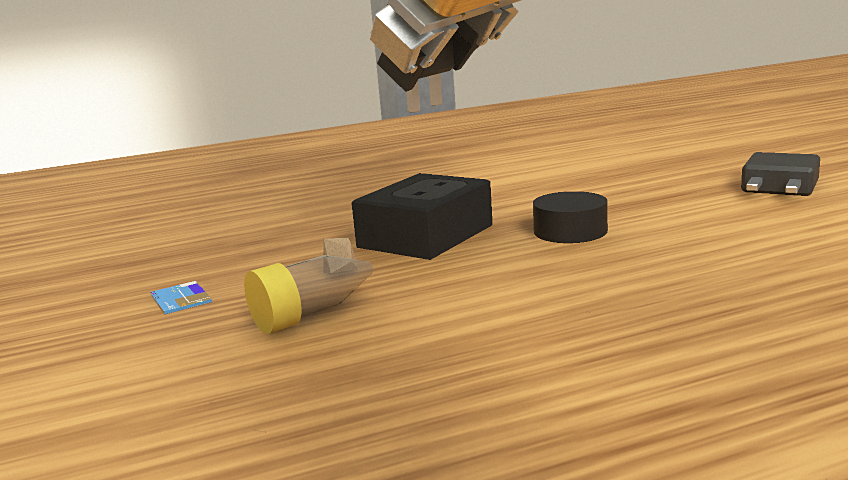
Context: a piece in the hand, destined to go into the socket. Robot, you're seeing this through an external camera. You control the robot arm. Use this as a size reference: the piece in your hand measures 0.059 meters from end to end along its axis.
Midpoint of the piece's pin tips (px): (425, 108)
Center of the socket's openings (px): (429, 188)
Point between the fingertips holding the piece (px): (420, 66)
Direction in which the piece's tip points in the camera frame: [0.08, 0.94, 0.32]

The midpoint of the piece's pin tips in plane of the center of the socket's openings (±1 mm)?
No
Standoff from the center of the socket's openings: 47.3 mm
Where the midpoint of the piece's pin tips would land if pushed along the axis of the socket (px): (431, 188)

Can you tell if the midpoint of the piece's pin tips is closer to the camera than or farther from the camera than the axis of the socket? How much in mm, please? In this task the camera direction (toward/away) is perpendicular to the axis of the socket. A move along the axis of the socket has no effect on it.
Unclear from this view: somewhere between 9.0 mm closer and 2.0 mm farther. A closer look or another angle would help.

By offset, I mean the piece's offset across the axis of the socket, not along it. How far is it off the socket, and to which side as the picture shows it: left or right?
1.1 mm to the right

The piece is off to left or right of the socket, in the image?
Right

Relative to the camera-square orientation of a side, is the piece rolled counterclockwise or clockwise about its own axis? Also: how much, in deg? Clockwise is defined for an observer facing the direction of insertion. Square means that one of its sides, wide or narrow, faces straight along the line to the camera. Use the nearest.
Clockwise, 36 degrees
